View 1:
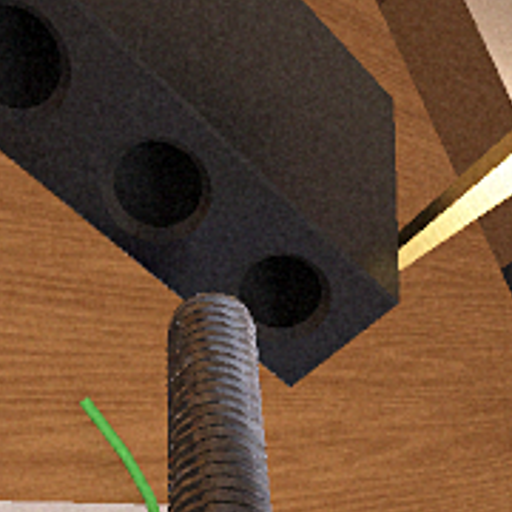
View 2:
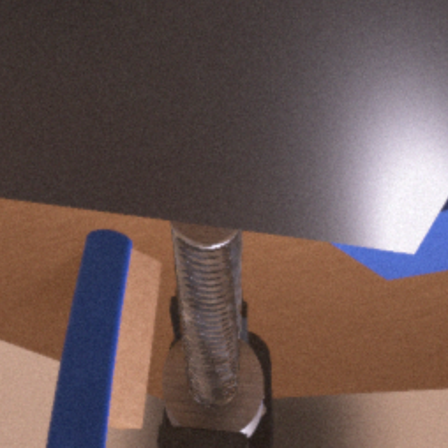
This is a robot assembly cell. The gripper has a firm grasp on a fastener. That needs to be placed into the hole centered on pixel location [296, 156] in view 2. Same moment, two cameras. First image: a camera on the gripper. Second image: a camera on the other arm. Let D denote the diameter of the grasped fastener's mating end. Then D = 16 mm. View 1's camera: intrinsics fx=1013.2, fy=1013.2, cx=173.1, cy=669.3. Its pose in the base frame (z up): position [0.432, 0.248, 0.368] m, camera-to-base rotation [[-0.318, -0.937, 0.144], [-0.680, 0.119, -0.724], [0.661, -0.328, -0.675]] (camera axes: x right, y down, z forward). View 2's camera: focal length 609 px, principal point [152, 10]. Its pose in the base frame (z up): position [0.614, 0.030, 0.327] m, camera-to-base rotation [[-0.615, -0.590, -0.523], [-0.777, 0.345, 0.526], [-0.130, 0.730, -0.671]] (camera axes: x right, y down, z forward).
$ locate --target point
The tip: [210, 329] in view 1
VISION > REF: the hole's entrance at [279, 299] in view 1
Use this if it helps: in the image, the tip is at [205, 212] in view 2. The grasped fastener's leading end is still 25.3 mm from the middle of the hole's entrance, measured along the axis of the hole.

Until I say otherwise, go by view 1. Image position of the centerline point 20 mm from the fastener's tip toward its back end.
[214, 399]
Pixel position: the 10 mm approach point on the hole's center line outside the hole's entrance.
[277, 330]
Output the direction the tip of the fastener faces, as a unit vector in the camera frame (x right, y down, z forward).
[-0.01, -0.79, 0.61]
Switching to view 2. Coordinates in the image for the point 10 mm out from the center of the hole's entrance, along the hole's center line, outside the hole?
[290, 184]
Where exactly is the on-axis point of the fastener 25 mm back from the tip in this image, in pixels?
[208, 274]
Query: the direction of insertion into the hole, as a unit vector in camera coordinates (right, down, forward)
[-0.04, -0.71, -0.70]
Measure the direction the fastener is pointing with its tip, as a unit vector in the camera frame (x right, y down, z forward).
[-0.08, -0.79, -0.61]
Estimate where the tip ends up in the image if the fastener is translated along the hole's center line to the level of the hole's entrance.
[208, 147]
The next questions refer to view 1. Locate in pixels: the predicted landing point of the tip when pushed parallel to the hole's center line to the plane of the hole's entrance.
[222, 247]
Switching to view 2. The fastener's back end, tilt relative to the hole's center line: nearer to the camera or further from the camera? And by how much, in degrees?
6.5° nearer
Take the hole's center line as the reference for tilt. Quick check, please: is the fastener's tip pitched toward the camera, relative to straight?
No
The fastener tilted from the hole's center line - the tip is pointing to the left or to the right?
Left
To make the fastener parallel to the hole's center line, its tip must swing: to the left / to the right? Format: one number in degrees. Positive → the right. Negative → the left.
3.4
